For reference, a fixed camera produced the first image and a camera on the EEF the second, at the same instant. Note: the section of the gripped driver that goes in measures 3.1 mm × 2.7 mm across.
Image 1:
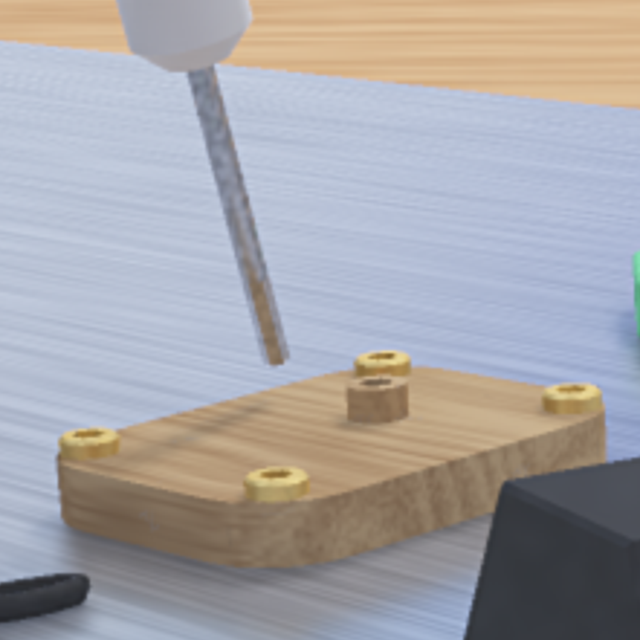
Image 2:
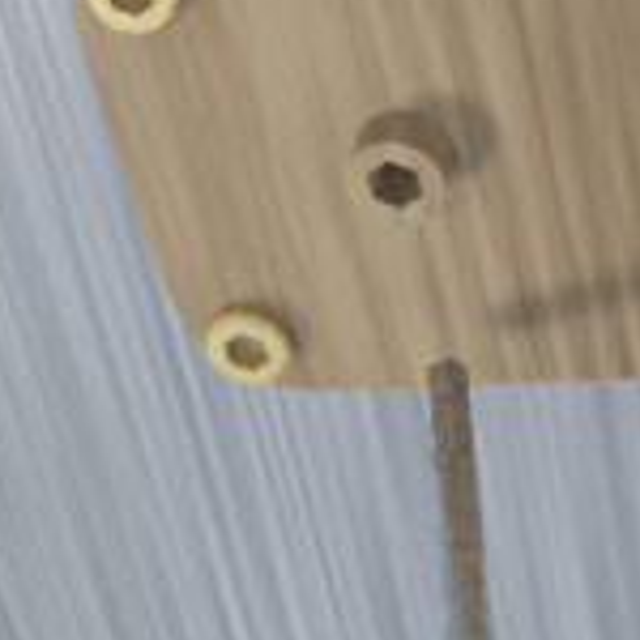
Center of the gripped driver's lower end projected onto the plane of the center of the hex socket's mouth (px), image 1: (277, 365)
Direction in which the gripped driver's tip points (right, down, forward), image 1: [0.22, 0.86, 0.47]

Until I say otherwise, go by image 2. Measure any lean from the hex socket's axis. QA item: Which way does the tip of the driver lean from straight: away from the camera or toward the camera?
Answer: The tip leans 5° away from the camera.

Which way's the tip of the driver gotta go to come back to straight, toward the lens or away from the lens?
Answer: Toward
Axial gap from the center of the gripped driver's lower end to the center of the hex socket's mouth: 0 mm
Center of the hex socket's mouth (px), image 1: (376, 382)
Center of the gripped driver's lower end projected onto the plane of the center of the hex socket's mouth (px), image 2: (448, 369)
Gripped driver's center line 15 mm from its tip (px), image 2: (458, 521)
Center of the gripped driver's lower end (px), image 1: (277, 361)
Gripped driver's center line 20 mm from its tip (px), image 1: (232, 192)
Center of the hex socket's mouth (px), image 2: (394, 185)
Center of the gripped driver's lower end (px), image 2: (447, 373)

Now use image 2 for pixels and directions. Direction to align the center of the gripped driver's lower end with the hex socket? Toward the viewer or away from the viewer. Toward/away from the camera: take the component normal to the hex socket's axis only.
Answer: Toward

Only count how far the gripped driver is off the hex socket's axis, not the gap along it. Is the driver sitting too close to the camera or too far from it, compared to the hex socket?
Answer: Too far
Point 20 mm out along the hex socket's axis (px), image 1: (364, 197)
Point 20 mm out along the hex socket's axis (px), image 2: (329, 384)

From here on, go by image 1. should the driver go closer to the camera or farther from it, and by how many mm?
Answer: closer to the camera, 11 mm

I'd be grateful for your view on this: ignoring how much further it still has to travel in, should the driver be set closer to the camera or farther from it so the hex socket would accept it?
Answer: closer
